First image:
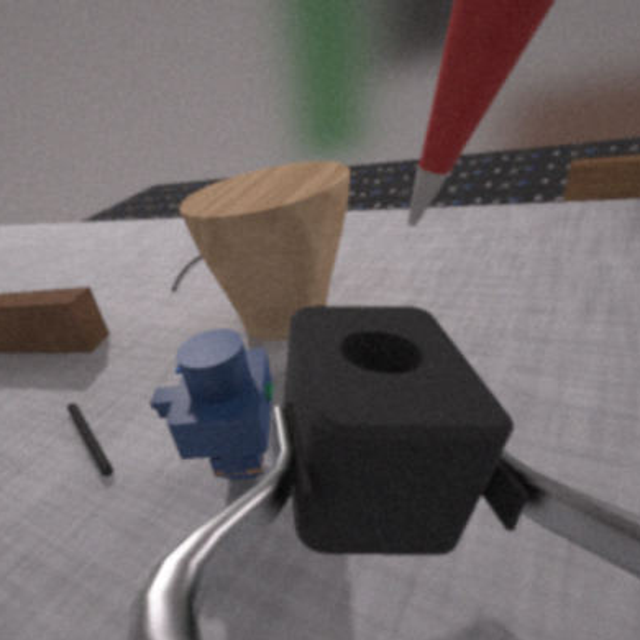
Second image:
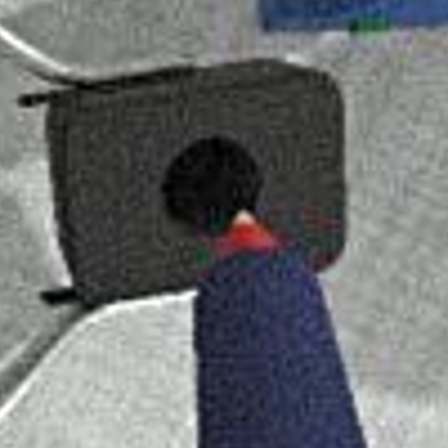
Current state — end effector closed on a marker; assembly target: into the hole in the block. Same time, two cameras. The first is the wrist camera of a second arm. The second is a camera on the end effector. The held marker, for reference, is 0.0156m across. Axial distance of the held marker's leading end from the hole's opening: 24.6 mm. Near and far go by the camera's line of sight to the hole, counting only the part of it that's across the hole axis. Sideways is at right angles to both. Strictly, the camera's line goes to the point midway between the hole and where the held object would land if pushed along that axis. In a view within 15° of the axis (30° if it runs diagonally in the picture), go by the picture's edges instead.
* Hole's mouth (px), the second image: [211, 188]
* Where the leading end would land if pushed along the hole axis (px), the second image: [212, 190]
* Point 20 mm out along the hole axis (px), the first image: [403, 251]
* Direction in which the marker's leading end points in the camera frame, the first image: [-0.11, 0.69, 0.71]
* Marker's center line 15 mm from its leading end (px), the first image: [452, 124]

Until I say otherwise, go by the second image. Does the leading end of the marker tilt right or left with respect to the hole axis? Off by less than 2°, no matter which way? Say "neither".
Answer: Right

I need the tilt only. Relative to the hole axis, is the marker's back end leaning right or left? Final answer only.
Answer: Left
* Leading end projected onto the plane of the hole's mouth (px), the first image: [382, 350]

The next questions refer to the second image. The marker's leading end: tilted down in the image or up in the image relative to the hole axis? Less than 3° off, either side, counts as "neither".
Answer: Up

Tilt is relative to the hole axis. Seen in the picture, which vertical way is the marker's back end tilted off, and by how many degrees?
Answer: Down, 8°
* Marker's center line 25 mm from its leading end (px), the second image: [252, 277]
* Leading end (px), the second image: [243, 217]
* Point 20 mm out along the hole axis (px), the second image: [236, 209]
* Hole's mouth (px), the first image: [380, 350]
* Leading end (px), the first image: [411, 224]
